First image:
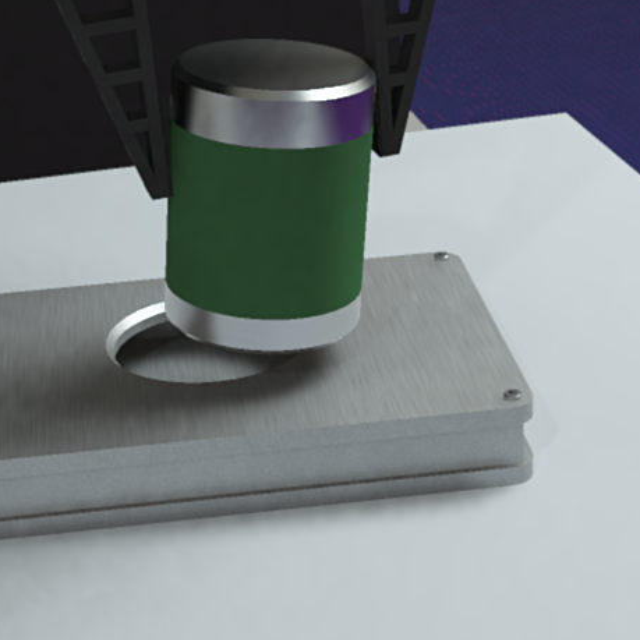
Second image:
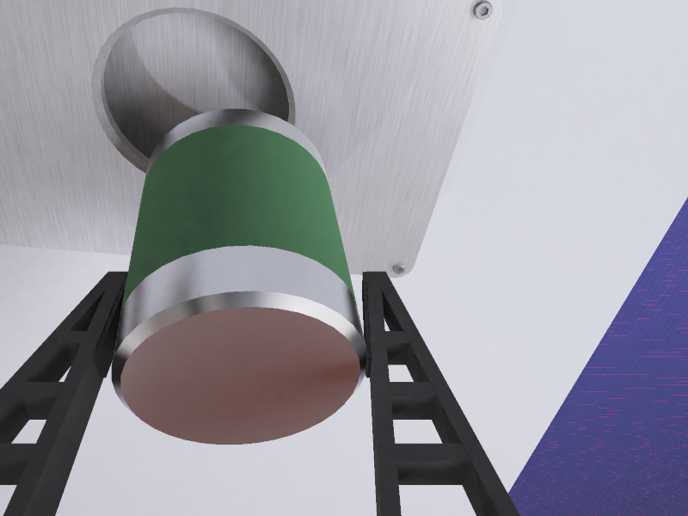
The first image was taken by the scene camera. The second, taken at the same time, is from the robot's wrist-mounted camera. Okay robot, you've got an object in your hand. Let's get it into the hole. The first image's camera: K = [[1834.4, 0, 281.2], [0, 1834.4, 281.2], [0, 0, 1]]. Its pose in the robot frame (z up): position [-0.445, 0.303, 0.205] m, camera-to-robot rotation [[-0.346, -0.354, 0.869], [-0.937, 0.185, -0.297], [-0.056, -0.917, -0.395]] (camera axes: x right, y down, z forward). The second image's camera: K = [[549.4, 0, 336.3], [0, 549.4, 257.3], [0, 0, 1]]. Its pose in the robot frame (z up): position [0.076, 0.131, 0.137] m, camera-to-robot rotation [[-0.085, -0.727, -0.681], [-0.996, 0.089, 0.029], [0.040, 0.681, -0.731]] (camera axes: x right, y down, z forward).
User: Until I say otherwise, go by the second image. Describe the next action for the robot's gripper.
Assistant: Tilt the object's rear end 6 degrees left, pivoting on its leading end. Shift the object 16 mm left and 14 mm closer to the camera. Then push it straight in.

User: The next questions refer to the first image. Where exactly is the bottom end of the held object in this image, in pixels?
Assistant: (261, 316)

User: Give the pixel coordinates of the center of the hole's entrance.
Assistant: (208, 336)

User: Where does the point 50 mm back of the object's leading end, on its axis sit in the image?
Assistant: (270, 139)

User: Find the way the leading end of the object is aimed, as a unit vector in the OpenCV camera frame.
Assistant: [-0.05, 0.92, 0.38]

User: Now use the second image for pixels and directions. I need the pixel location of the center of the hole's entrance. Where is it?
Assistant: (196, 110)

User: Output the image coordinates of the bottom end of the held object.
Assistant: (238, 185)

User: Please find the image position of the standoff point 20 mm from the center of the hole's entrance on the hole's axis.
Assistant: (185, 147)

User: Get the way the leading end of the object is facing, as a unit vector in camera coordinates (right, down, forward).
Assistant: [-0.15, -0.68, 0.72]

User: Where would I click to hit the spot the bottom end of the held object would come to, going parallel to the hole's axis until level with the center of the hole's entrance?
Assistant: (242, 163)

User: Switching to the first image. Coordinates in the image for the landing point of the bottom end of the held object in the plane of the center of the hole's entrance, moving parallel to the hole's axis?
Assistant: (264, 356)

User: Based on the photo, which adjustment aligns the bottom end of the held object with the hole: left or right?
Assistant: left

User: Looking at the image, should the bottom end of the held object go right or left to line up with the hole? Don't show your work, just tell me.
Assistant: left
